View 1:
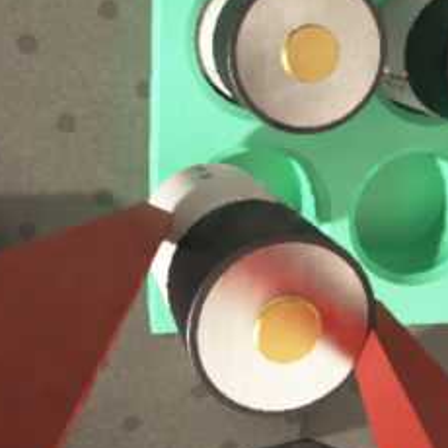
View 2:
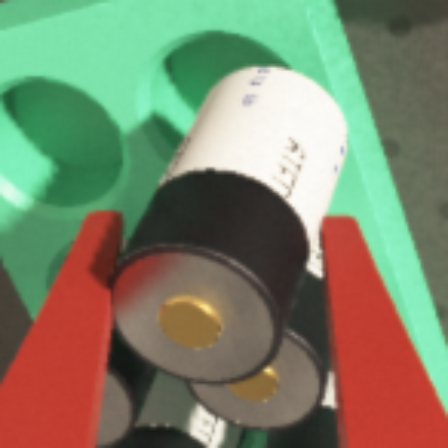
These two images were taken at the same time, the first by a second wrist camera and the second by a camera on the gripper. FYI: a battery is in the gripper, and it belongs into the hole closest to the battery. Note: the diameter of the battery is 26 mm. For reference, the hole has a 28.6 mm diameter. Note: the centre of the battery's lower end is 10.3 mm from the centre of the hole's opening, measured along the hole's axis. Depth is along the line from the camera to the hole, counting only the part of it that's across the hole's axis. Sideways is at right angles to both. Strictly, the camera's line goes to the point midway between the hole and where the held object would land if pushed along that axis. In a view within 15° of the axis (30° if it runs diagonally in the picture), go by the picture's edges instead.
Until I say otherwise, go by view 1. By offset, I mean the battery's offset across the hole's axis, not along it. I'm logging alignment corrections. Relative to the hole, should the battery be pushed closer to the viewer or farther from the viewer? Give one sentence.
It should be pushed farther from the viewer.
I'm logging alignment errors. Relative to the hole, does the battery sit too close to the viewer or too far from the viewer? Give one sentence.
It sits too close to the viewer.
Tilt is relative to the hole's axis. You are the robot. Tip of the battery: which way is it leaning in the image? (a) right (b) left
b
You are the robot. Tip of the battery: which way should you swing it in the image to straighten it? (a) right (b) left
a
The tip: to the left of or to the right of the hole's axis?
left
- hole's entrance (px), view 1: (257, 218)
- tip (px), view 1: (209, 227)
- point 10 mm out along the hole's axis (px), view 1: (266, 232)
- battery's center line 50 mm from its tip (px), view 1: (285, 328)
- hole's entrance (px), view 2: (221, 112)
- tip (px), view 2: (273, 131)
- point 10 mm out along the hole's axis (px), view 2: (209, 138)
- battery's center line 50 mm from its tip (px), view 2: (191, 319)
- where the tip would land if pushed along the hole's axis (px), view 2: (283, 104)
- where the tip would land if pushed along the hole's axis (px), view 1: (202, 213)
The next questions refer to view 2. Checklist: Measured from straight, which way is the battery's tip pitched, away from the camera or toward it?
The tip is pitched 4.0° toward the camera.
